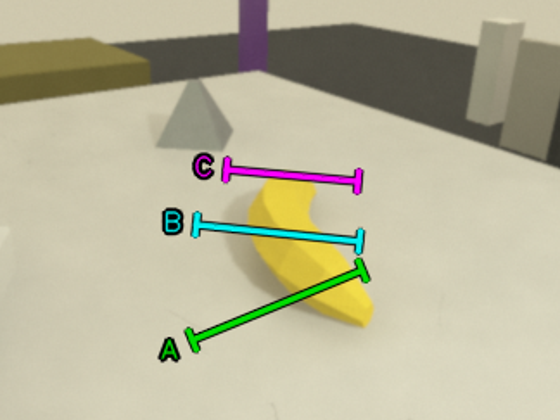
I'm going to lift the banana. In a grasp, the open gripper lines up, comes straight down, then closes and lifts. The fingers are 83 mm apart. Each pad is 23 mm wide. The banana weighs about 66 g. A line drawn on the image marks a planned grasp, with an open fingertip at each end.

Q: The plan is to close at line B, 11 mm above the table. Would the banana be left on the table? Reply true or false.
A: false
